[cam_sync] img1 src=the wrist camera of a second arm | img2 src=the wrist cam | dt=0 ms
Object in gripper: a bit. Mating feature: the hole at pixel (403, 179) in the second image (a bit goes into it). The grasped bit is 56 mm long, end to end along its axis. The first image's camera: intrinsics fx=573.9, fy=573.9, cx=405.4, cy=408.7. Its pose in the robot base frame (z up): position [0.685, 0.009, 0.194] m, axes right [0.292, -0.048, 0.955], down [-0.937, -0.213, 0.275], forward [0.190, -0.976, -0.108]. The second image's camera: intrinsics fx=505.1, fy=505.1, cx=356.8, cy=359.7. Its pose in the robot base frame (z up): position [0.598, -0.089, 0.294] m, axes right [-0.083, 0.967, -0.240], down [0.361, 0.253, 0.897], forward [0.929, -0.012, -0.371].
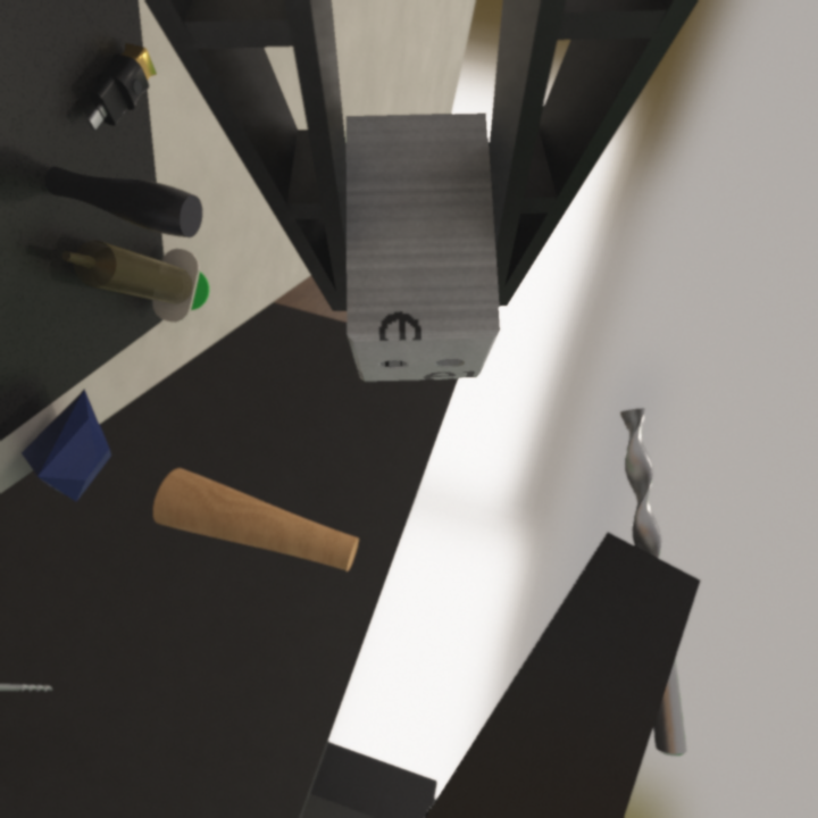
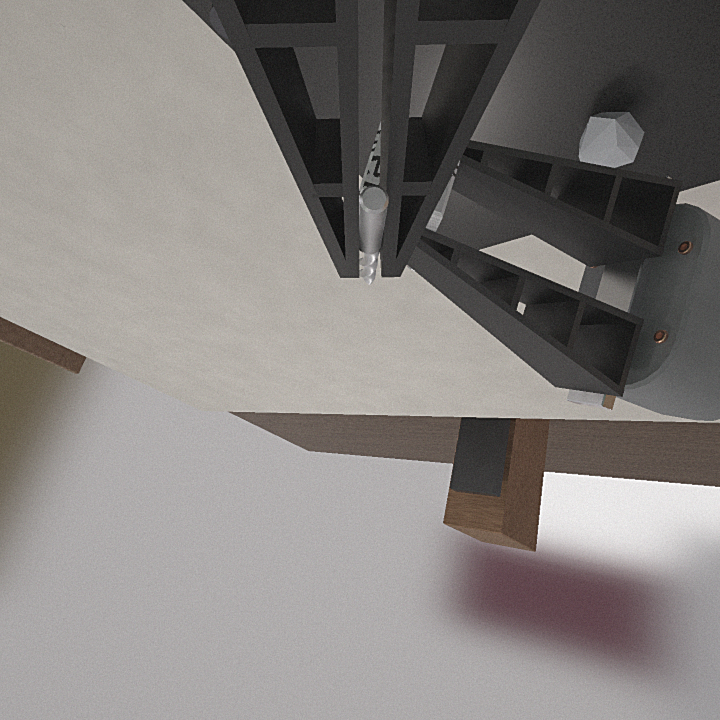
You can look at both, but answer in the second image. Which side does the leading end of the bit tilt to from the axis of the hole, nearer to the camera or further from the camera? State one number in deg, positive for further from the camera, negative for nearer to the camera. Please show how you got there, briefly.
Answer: Leading end at (366, 276)
50 mm back along its center line: (372, 212)
If it were straight, that would be at (372, 212)
The difference has a component of 0.0 px further from the camera
At about 5.71 px/mm, that's 0.0 / 5.71 = 0.0 mm
Its back end leans asin(0.0 / 50) = 0° that way
=> 0
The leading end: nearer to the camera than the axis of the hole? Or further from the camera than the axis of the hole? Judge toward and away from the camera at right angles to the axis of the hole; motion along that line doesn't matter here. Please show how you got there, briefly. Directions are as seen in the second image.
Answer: The second image: leading end at (366, 276), hole at (403, 179)
The first image: leading end at (632, 410), hole at (449, 363)
Let g be the gap along the axis, d the offset away from the second image's camera, and s the offset to the right in the second image
s ≈ -5.3 mm
In the second image it looks -26.2 mm out along the axis: 0.4 g + 0.92 d + 0.04 s = -26.2
In the first image it looks 10.2 mm out along the axis: 0.96 g + 0.01 d - 0.29 s = 10.2
Solving: g = 9.4 mm, d = -32.3 mm
=> nearer
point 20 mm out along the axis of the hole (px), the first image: (454, 472)
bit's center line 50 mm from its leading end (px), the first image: (666, 710)
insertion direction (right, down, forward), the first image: [-0.03, -0.98, 0.21]
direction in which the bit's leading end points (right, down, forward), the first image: [-0.03, -0.98, 0.21]
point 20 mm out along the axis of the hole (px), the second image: (411, 146)
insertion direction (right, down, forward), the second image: [0.00, 0.06, 1.00]
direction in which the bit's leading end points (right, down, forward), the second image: [0.00, 0.06, 1.00]
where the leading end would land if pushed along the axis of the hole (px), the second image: (366, 283)
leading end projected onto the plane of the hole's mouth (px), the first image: (626, 360)
